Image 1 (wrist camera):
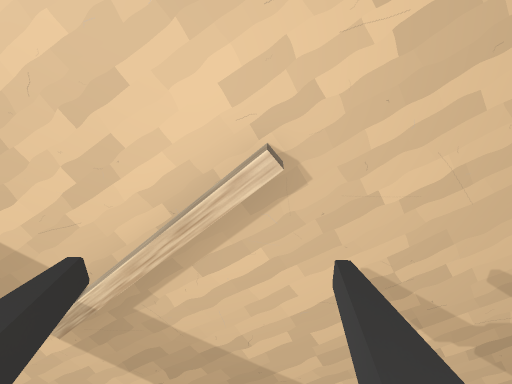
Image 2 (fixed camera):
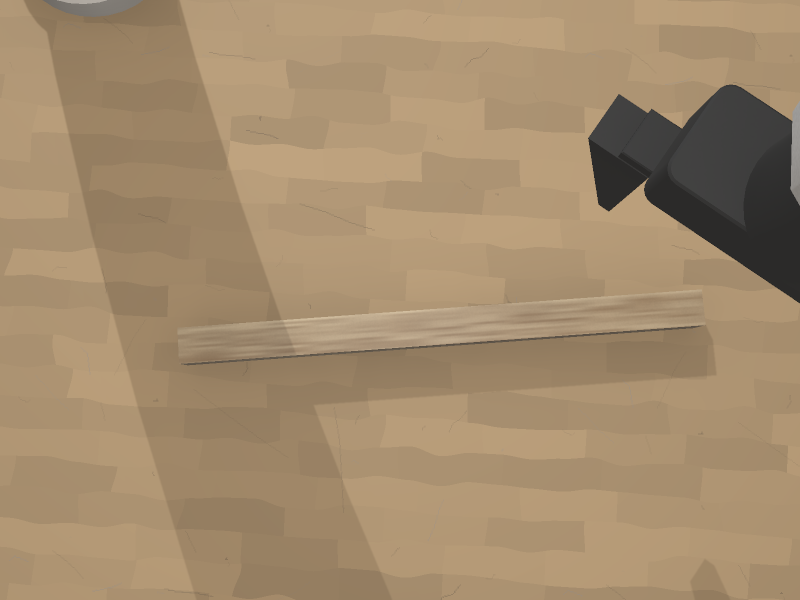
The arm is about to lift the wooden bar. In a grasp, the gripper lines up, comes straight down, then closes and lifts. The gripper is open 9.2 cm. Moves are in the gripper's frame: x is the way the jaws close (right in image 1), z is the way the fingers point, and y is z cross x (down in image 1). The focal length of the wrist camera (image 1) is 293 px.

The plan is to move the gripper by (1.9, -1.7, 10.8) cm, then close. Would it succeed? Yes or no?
No
